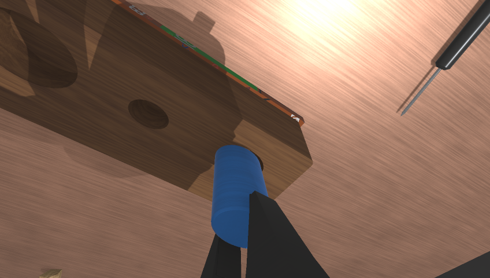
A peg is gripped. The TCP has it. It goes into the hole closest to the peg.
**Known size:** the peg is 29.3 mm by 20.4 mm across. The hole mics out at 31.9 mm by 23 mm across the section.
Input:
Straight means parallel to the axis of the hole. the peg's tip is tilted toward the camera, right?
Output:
no
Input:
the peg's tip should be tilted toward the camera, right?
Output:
yes
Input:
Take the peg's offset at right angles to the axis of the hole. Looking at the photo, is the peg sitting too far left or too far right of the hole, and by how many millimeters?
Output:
Too far left, 1.3 mm
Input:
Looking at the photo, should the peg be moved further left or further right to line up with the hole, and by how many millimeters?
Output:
Further right, 1.3 mm
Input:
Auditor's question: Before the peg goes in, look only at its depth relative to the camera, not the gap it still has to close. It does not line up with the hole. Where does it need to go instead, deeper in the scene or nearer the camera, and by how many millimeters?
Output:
Deeper in the scene, 4.0 mm
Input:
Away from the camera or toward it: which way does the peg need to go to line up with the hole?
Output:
away
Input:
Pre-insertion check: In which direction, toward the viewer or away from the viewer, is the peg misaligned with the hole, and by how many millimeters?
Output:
Toward the viewer, 4.0 mm
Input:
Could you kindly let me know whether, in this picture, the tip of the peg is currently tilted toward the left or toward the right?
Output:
The tip is tilted toward the left.
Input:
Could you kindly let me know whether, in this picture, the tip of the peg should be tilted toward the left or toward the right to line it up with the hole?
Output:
The tip should be tilted toward the right.
